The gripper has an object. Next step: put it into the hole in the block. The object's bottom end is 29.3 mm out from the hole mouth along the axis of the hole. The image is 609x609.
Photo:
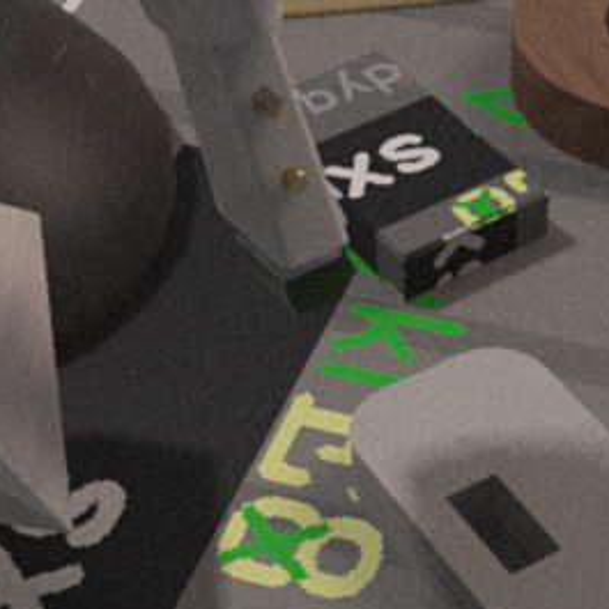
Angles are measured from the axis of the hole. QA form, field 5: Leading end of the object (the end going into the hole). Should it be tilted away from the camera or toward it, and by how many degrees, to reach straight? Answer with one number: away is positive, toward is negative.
12°
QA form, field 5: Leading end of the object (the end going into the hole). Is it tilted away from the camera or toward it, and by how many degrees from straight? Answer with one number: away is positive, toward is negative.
-12°
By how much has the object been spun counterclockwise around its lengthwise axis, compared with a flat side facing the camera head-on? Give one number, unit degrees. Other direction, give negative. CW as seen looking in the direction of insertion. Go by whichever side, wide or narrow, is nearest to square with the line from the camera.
14
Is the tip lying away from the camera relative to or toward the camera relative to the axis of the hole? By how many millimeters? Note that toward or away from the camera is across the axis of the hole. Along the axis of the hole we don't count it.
away, 9 mm
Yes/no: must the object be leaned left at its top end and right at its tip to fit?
no
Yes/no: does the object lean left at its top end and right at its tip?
yes
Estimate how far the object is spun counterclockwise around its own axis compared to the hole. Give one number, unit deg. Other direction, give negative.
-4
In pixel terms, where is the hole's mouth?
(502, 523)
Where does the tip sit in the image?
(301, 287)
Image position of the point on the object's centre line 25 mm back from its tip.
(226, 58)
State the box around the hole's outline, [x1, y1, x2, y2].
[444, 473, 562, 575]
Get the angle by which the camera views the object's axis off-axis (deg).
64 deg
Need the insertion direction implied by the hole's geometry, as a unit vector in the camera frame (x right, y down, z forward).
[0.03, 0.59, 0.81]
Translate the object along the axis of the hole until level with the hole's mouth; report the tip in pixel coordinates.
(321, 476)
